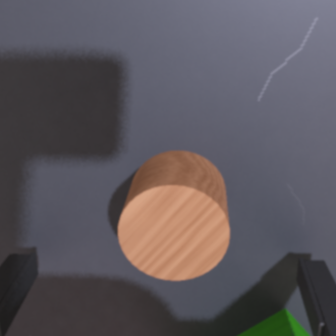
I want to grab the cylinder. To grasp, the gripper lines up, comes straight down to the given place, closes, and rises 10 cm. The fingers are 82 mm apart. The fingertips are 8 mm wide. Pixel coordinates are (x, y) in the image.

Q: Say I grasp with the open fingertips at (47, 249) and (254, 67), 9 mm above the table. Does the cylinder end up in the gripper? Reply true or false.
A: false
